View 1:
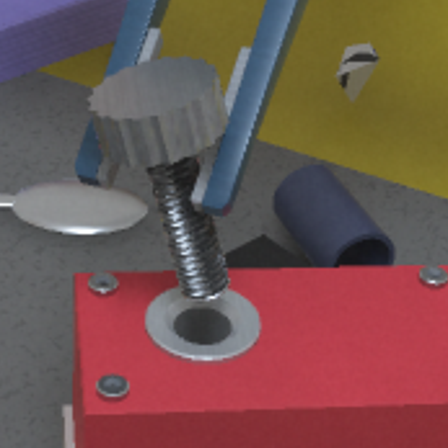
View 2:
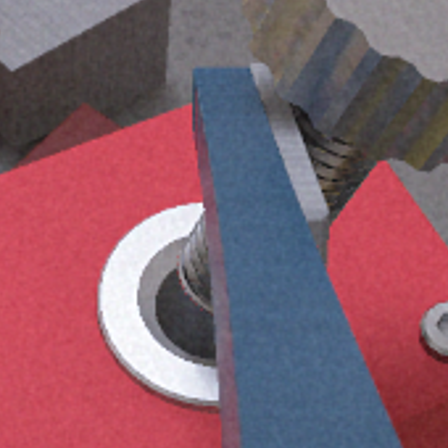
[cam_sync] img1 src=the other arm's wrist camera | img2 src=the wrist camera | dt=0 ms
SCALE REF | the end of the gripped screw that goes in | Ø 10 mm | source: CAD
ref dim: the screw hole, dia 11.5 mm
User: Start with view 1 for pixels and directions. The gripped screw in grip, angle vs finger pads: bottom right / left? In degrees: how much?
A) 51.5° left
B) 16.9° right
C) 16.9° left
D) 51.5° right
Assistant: B
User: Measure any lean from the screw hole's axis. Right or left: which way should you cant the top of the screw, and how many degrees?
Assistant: Right, 16.4 degrees
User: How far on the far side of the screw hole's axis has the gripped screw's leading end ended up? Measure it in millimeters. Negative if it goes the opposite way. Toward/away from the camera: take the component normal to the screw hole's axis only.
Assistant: 2
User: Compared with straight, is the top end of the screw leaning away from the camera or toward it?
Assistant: Away
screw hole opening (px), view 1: [203, 319]
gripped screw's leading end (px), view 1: [206, 288]
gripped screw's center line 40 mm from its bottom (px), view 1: [158, 109]
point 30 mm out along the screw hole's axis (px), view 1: [213, 195]
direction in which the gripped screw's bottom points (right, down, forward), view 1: [0.23, 0.84, 0.49]
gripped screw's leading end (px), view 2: [225, 276]
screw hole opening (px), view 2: [215, 297]
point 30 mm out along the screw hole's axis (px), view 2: [238, 104]
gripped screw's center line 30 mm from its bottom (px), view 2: [360, 81]
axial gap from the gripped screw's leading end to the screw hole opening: 6 mm
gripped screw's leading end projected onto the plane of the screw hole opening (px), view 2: [220, 313]
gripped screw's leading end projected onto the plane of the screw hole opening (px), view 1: [204, 313]
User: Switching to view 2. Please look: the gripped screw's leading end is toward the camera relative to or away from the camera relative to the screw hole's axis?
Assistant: toward
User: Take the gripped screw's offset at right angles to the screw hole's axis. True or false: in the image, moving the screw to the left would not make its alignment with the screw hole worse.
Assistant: True
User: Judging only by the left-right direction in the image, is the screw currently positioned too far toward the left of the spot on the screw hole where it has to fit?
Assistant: No
